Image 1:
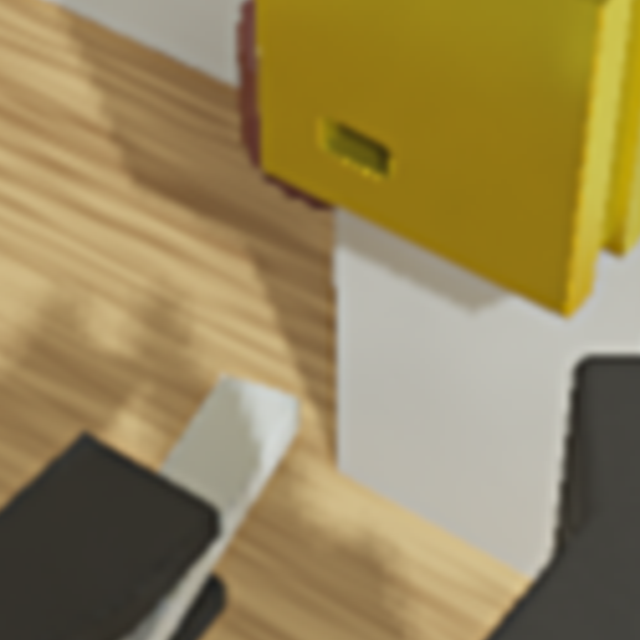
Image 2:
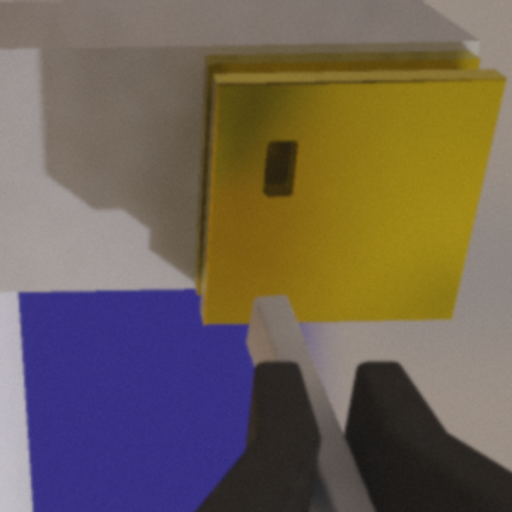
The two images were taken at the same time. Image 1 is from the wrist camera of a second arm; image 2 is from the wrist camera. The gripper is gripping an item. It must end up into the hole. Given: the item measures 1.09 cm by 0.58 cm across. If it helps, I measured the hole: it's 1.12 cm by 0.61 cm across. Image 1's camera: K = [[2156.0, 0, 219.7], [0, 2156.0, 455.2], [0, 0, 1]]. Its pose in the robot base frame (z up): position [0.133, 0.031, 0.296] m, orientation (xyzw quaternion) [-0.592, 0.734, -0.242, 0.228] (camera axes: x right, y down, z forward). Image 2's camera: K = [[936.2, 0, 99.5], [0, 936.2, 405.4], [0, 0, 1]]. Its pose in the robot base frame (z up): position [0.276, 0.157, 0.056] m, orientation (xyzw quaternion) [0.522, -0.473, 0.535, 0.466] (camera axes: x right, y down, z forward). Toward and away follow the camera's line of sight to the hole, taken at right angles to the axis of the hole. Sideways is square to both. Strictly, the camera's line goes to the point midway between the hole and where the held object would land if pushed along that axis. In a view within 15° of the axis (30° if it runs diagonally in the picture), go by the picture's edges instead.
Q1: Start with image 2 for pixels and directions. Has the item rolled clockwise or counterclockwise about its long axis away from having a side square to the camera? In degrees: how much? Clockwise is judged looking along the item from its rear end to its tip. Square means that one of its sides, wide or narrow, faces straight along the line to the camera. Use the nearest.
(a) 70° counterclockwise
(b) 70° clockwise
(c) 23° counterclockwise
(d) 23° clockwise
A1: d
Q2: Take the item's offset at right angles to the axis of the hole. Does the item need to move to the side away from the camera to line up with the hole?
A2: No
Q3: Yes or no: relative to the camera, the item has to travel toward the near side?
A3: Yes
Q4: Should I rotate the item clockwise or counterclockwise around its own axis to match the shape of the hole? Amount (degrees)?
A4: 1° counterclockwise
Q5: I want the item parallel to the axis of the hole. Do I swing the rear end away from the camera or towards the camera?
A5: Towards
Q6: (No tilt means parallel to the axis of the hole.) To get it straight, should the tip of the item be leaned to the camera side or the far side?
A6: Lean it 14° to the far side.
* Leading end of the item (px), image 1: (259, 402)
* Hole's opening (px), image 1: (355, 148)
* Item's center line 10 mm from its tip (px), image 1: (227, 453)
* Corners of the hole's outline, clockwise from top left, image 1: (321, 115), (389, 148), (389, 181), (321, 148)
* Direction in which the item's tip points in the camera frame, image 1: [0.42, -0.65, 0.64]
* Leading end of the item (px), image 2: (266, 320)
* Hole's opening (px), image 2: (280, 169)
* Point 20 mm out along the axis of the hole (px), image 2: (300, 209)
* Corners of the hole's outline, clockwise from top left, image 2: (267, 141), (299, 140), (293, 196), (262, 196)
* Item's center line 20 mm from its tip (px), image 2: (299, 407)
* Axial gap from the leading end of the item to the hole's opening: 38.3 mm
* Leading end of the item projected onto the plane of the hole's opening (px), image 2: (235, 228)
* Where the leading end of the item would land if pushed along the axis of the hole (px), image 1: (428, 226)
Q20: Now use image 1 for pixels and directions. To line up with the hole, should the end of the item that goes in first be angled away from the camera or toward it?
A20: toward
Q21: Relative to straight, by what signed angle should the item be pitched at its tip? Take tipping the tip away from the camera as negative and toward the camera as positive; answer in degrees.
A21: +12°
